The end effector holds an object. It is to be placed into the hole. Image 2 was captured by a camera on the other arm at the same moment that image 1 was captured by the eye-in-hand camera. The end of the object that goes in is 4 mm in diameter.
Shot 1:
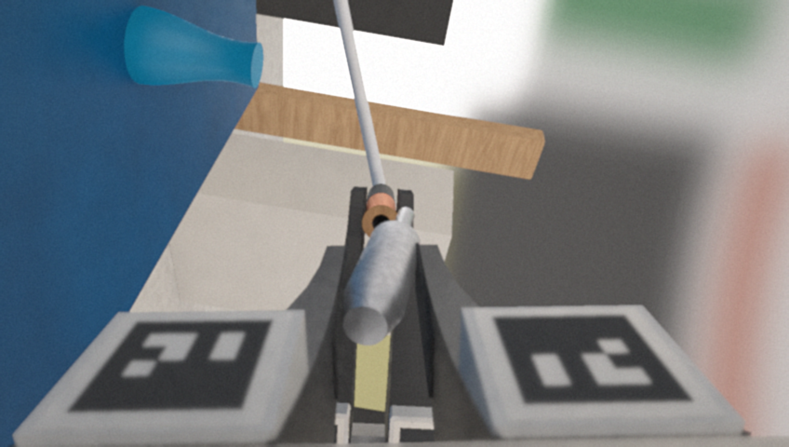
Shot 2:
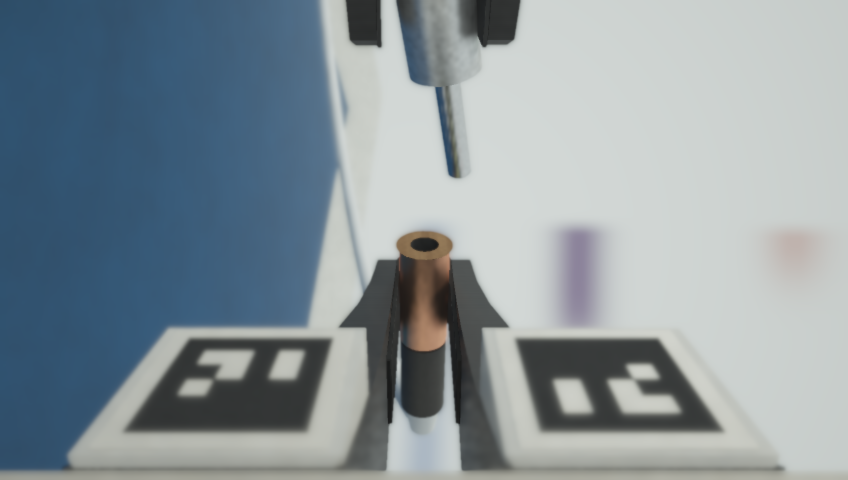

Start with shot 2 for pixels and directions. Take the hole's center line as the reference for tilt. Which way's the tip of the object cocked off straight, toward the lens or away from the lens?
Away
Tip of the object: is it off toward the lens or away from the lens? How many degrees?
Away from the lens, 8.9°
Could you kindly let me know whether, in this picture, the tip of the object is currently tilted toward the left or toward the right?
The tip is tilted toward the right.
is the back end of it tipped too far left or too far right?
left
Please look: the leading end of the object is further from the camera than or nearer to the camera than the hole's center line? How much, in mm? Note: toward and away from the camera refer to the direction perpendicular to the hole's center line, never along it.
5 mm further
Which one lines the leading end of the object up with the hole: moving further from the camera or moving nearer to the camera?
nearer
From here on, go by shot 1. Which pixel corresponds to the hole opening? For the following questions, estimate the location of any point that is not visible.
[381, 223]
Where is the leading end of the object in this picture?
[406, 214]
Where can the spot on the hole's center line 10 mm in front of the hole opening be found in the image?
[381, 233]
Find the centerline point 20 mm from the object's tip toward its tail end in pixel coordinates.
[393, 249]
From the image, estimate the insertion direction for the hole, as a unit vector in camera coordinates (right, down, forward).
[-0.02, -0.24, 0.97]
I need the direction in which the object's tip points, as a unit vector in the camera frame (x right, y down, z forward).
[0.15, -0.36, 0.92]
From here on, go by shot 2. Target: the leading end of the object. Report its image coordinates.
[460, 174]
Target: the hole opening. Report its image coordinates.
[424, 244]
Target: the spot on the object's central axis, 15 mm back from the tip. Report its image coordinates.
[448, 89]
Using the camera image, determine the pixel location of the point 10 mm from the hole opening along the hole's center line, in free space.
[425, 189]
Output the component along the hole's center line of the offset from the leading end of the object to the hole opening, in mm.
10
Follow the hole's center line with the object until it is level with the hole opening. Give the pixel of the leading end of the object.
[457, 230]
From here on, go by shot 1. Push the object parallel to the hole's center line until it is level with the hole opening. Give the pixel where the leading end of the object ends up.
[404, 205]
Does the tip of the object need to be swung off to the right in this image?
No.
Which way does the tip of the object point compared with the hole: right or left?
Right
